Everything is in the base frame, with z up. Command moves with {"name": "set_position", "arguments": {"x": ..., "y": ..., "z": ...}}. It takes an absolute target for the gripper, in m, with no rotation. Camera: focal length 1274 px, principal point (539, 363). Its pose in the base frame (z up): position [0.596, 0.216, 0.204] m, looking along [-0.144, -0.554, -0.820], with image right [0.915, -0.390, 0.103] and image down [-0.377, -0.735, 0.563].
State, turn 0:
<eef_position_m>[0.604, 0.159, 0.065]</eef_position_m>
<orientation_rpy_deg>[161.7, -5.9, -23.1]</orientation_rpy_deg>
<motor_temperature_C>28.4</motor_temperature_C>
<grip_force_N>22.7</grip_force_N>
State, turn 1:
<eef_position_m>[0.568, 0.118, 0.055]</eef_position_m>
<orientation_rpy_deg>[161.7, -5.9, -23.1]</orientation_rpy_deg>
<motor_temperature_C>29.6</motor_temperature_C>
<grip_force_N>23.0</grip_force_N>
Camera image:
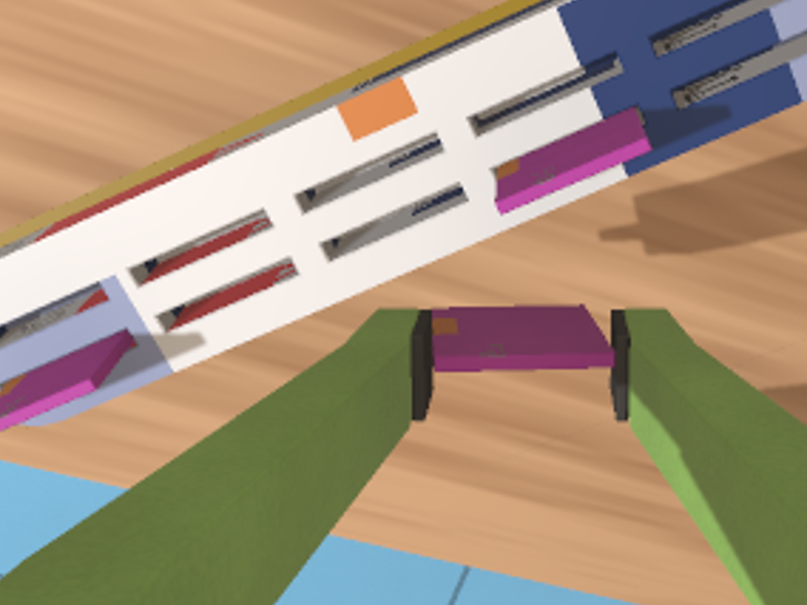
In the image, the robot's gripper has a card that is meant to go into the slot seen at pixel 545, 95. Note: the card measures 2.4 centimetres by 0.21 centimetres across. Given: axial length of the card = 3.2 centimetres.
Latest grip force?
23.0 N
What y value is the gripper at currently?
0.118
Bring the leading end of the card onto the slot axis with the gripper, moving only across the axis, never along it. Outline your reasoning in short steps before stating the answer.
Now at [0.568, 0.118, 0.055]
Move by [0.018, 0.025, -0.006]
x: 0.568 + 0.018 = 0.586
y: 0.118 + 0.025 = 0.143
z: 0.055 - 0.006 = 0.049
Answer: {"name": "set_position", "arguments": {"x": 0.586, "y": 0.143, "z": 0.049}}
